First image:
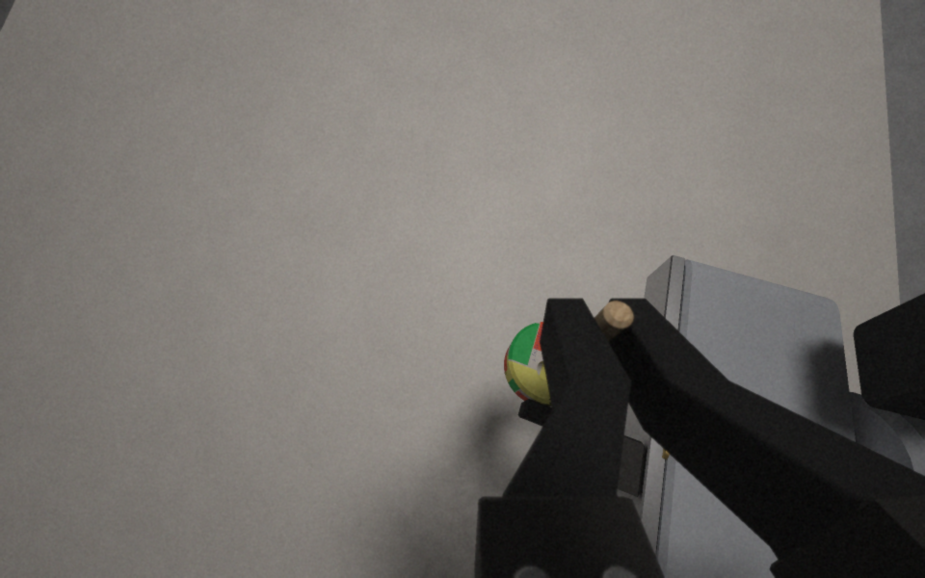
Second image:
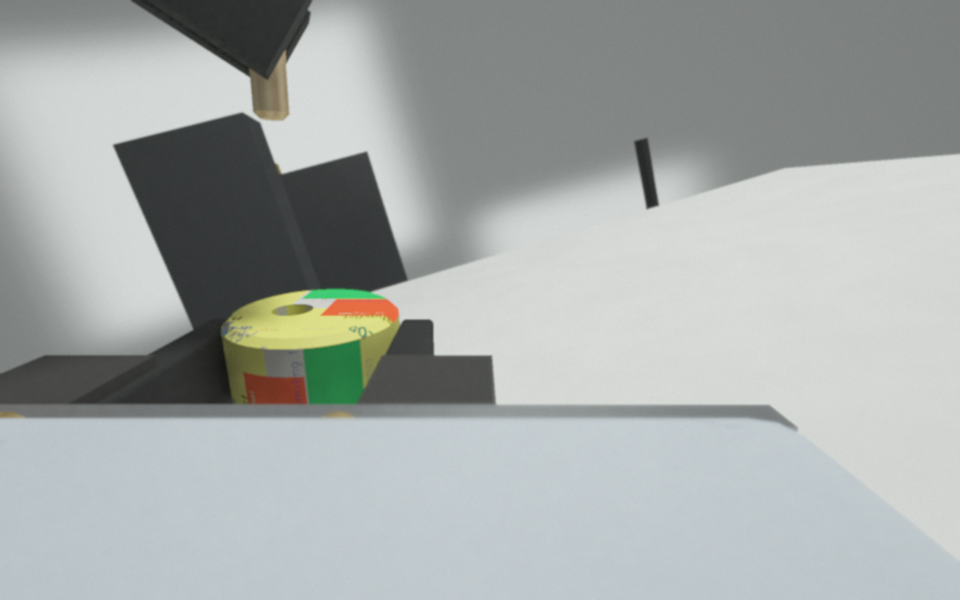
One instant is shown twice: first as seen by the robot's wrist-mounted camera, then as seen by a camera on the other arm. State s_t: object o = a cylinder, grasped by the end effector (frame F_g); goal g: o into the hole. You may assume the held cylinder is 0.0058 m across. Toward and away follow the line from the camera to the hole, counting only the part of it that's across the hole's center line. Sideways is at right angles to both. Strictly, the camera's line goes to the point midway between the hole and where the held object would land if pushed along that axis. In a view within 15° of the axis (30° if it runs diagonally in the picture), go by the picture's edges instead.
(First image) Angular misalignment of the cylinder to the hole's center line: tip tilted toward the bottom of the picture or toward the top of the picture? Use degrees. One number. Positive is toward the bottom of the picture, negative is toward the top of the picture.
2
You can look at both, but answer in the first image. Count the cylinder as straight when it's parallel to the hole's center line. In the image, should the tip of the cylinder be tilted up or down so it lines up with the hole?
up
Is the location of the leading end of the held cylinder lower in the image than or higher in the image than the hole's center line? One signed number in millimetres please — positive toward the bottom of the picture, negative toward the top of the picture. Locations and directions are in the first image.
0
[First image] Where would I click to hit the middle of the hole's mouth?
(546, 370)
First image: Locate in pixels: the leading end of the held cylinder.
(579, 349)
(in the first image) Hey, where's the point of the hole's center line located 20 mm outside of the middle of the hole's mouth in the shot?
(562, 359)
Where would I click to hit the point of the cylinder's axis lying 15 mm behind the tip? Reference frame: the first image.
(597, 332)
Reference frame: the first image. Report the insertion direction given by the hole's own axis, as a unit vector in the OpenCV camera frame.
[0.00, 0.41, 0.91]
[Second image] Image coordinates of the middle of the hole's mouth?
(292, 309)
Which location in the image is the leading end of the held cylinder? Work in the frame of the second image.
(272, 119)
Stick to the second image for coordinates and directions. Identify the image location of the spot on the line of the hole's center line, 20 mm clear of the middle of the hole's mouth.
(280, 204)
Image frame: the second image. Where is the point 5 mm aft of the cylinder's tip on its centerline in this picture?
(269, 88)
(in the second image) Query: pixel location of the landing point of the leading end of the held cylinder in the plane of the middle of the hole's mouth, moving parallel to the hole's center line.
(294, 310)
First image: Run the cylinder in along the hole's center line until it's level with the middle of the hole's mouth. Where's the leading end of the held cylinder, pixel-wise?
(548, 369)
